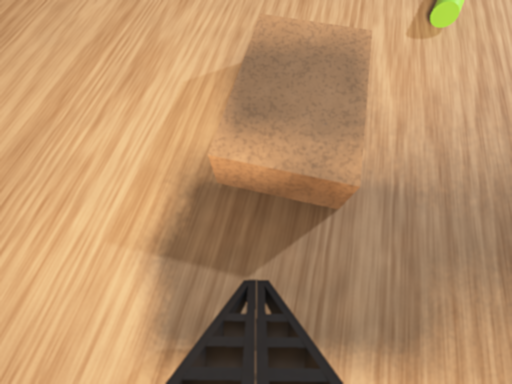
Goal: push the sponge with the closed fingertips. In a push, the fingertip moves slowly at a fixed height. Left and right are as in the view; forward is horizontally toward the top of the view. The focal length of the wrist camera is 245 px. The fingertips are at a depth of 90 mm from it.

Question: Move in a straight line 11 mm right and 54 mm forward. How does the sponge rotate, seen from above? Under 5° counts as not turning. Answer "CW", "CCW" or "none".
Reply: none

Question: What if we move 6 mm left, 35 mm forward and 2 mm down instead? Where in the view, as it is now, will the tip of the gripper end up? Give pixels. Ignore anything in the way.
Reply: [242, 200]

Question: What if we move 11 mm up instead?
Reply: [256, 285]
